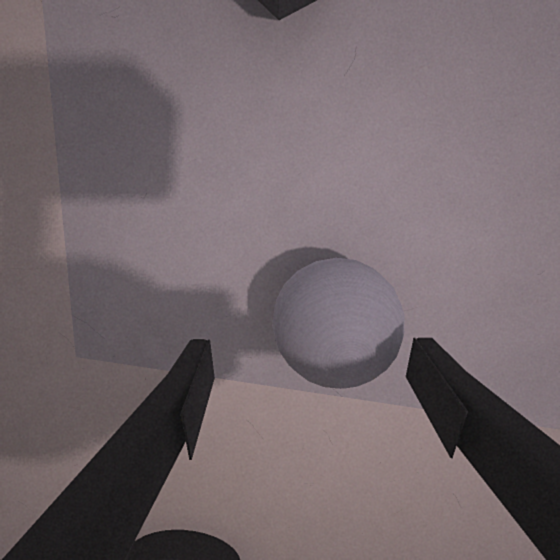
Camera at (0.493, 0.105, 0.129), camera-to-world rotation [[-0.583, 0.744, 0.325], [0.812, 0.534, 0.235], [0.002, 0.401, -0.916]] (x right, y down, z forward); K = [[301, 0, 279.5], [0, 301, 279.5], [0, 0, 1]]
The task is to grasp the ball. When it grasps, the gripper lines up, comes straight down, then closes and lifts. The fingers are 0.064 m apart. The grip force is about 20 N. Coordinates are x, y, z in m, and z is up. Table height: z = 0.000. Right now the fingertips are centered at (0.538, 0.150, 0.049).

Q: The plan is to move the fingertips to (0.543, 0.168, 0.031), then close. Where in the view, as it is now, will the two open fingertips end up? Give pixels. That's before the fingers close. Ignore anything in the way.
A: (253, 358) and (413, 357)

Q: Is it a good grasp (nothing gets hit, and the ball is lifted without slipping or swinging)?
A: Yes.

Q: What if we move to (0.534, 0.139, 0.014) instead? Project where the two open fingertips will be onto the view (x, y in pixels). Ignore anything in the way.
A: (209, 287) and (361, 286)

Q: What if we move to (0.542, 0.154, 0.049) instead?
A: (215, 373) and (407, 371)

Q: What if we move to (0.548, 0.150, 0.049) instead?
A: (196, 380) and (386, 378)
